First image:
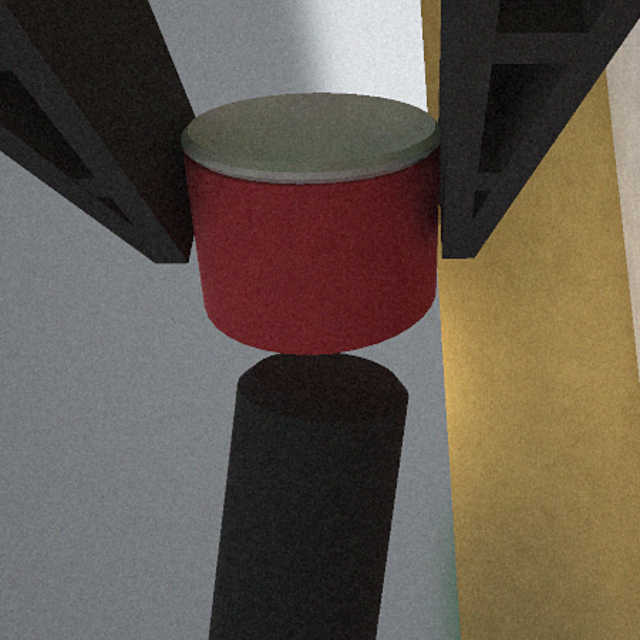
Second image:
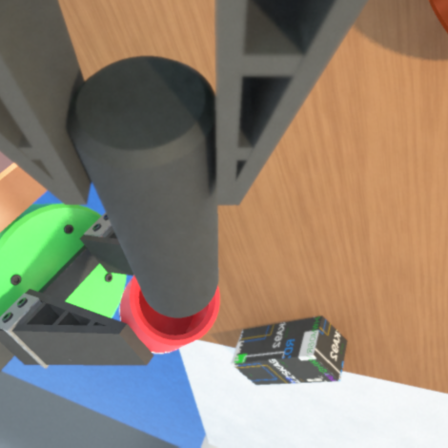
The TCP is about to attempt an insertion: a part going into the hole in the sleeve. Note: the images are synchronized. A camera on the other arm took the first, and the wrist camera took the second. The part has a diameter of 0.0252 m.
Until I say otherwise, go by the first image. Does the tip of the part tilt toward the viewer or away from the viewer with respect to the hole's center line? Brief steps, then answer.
Tip at (326, 373)
30 mm back along its center line: (302, 564)
If it were straight, that would be at (334, 518)
The difference has a component of 50.1 px toward the viewer
At about 5.4 px/mm, that's 50.1 / 5.4 = 9.3 mm
Its rear end leans asin(9.3 / 30) = 18° that way, so its tip points away from the viewer
Final answer: away
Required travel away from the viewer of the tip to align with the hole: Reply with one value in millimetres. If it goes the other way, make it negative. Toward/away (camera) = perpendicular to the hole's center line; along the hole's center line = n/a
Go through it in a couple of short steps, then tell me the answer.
The first image: tip at (326, 373), hole at (323, 285)
The second image: tip at (180, 280), hole at (176, 295)
Let g be the gap along the axis, d the offset away from the first image's camera, and s the offset to the right in the first image
s ≈ -0.1 mm
In the first image it looks 13.0 mm out along the axis: 0.86 g - 0.51 d = 13.0
In the second image it looks -3.0 mm across the axis (down is positive): 1.0 d - 0.08 s = -3.0
Solving: g = 13.3 mm, d = -3.0 mm
Final answer: 3.0
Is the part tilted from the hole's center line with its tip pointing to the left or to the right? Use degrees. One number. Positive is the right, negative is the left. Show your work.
Tip at (326, 373)
30 mm back along its center line: (302, 564)
If it were straight, that would be at (334, 518)
The difference has a component of 31.9 px to the left
At about 6.38 px/mm, that's 31.9 / 6.38 = 5.0 mm
Its rear end leans asin(5.0 / 30) = 10° that way, so its tip points to the right
Final answer: 10
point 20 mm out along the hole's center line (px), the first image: (328, 395)
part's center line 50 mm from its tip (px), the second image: (164, 205)
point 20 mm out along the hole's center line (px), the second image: (192, 281)
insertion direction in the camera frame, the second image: [-0.34, 0.47, 0.82]
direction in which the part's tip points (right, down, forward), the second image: [0.00, 0.57, 0.82]
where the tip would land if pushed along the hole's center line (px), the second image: (170, 289)
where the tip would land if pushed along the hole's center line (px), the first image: (322, 296)
